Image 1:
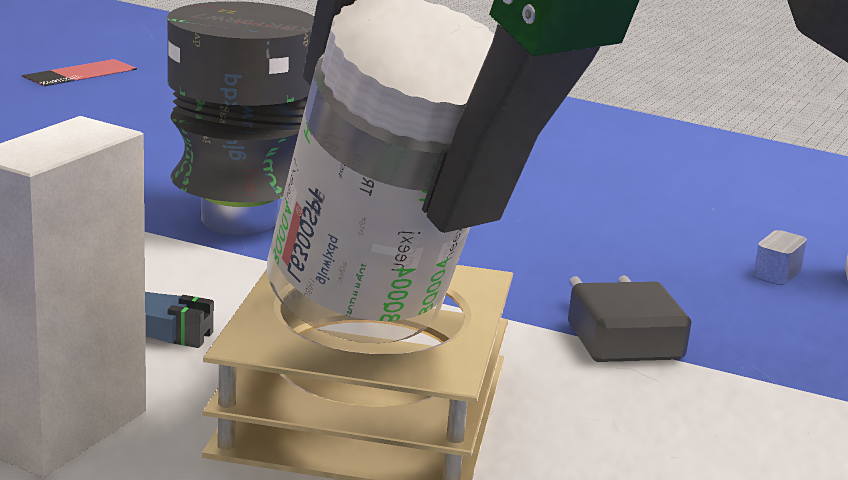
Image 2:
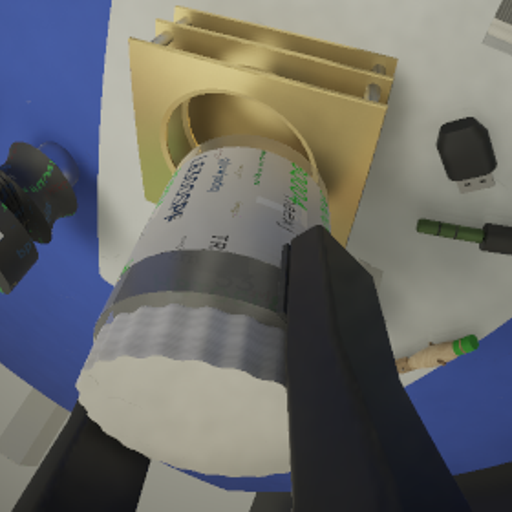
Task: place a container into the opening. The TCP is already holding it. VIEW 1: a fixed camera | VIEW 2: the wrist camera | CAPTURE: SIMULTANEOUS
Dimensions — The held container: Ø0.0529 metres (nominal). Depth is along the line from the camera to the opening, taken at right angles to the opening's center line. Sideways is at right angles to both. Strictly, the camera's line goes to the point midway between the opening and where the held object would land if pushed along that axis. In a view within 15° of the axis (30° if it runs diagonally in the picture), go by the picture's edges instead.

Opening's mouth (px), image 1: [373, 307]
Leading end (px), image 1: [353, 284]
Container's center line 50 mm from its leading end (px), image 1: [395, 149]
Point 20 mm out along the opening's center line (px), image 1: [376, 247]
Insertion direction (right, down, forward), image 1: [-0.07, 0.92, 0.39]
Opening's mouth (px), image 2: [234, 164]
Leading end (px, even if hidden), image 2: [248, 203]
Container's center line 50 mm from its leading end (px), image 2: [225, 314]
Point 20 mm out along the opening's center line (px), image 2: [210, 202]
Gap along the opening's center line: 11.6 mm
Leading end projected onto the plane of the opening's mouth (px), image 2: [260, 181]
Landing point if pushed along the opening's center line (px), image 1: [351, 320]

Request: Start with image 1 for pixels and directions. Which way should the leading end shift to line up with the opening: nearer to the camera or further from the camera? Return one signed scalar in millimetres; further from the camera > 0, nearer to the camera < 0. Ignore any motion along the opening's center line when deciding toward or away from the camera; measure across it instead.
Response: +9.3

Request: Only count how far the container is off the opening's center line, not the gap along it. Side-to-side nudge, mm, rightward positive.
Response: 6.1 mm

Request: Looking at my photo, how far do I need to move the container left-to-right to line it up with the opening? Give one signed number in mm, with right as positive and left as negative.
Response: +6.1 mm

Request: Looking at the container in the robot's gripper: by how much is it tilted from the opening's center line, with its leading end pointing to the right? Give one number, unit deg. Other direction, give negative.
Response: -11

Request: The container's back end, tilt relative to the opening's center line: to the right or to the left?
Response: Right

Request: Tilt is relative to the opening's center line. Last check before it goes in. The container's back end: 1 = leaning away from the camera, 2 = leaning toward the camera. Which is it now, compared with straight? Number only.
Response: 2

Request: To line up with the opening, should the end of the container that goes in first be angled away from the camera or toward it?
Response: toward

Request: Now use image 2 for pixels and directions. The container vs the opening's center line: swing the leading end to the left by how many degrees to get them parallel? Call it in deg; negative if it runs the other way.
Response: -8

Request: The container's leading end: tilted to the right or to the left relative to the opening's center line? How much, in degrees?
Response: Left, 8°
